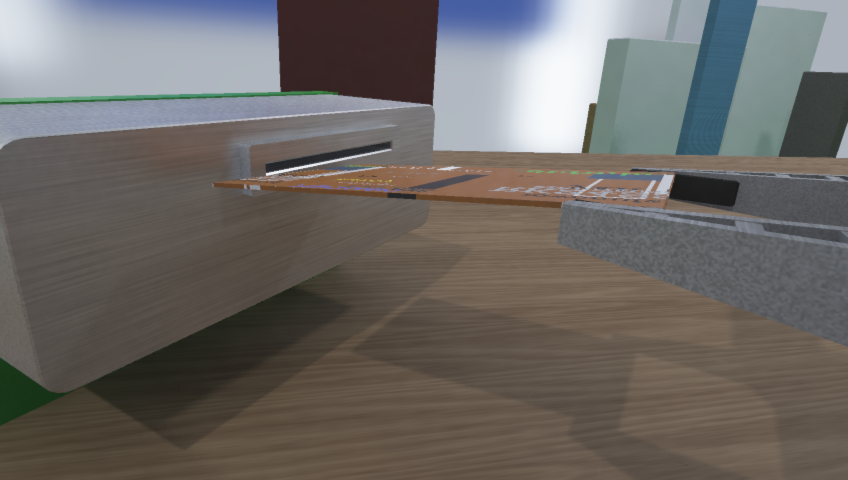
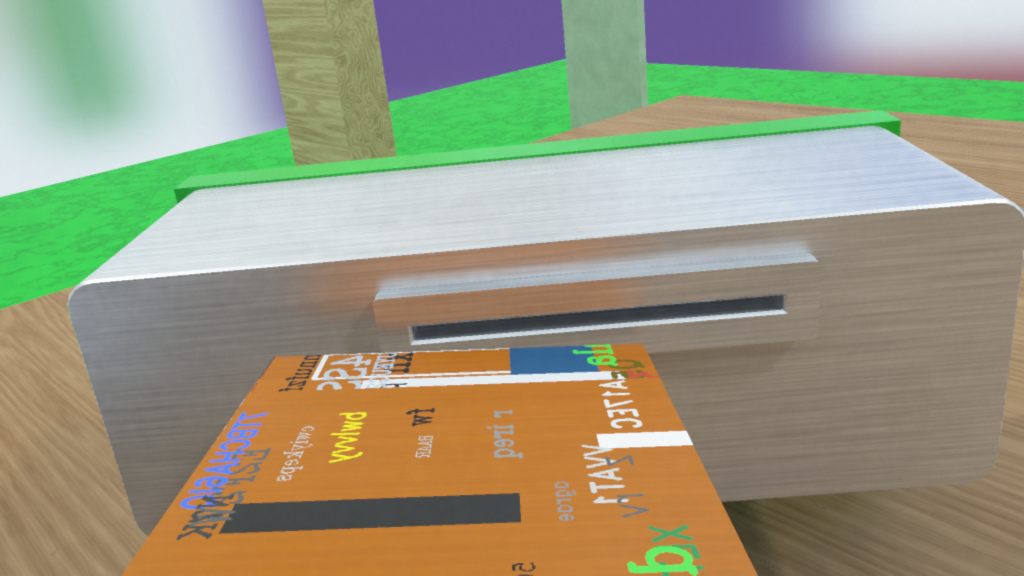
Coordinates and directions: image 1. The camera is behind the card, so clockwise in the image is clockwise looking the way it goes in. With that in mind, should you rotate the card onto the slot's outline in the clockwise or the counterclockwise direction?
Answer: Rotate it in the counterclockwise direction.

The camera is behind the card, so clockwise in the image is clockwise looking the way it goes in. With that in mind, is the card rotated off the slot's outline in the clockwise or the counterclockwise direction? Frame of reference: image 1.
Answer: It's rotated off in the clockwise direction.

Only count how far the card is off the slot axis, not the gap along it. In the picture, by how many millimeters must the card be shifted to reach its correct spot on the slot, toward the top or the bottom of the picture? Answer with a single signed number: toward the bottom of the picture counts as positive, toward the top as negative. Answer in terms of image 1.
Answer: -6.9 mm

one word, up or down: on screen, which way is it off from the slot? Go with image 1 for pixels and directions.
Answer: down

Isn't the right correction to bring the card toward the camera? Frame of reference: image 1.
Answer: No

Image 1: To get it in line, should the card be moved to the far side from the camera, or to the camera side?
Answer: To the far side from the camera, 19.4 mm.

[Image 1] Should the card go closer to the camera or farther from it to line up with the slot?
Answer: Farther

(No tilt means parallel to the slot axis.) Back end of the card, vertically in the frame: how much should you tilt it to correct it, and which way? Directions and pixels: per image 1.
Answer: 7°, down

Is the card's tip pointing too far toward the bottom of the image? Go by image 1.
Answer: Yes
